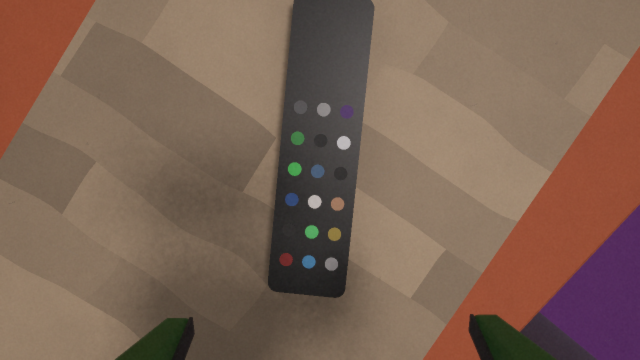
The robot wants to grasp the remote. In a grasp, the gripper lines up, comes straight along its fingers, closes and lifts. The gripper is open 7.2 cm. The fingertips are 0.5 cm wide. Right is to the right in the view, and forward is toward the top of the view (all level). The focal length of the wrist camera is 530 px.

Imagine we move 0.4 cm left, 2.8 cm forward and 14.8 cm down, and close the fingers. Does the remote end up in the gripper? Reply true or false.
true
